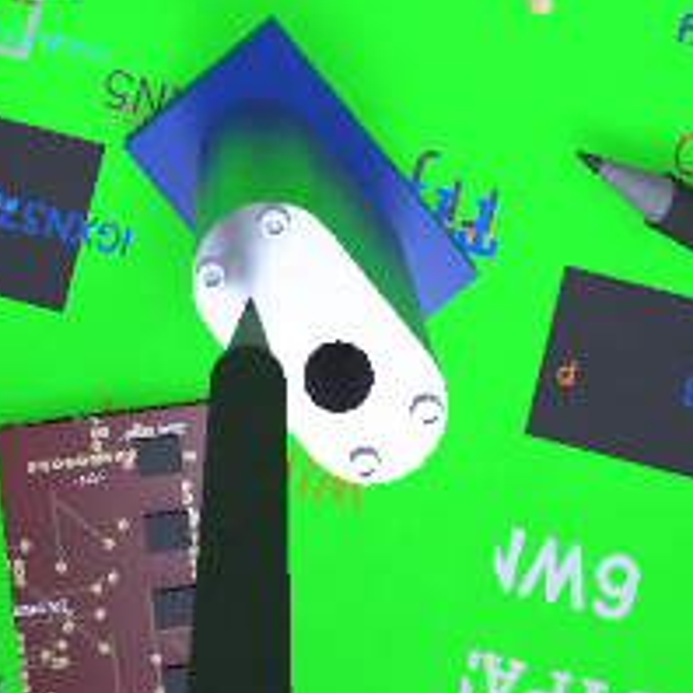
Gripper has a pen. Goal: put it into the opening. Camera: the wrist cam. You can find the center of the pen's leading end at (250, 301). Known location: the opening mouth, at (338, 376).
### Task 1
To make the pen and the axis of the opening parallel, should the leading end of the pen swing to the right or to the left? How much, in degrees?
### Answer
3 deg left

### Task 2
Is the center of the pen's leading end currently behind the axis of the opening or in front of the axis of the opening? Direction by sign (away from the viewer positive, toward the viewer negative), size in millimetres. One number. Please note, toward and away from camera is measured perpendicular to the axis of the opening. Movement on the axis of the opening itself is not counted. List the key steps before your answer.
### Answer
Leading end at (250, 301), opening at (338, 376)
Gap along the axis ≈ 0.2 mm
Pushed straight in, it lands at (250, 300)
Its miss has a component of 85.5 px toward the viewer
Scale that way ≈ 6.73 px/mm
Offset = 85.5 / 6.73 = 12.7 mm
Answer: -12.7

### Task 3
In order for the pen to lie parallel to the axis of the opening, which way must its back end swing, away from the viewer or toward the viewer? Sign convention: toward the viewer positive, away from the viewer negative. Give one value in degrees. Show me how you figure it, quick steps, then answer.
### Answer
If it were straight, the pen would be seen about 27° from end-on
It's seen about 34° from end-on
Its back end leans 34 - 27 = 7° away from the viewer, so its leading end points toward the viewer
Answer: +7

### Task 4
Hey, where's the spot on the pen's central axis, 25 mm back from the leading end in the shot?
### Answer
(247, 421)

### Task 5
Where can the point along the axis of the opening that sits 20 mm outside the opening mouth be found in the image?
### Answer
(352, 464)

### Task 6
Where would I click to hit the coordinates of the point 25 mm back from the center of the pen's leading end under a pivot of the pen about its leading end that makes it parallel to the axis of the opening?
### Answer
(254, 401)

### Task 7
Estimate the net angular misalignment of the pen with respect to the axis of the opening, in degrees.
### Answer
7
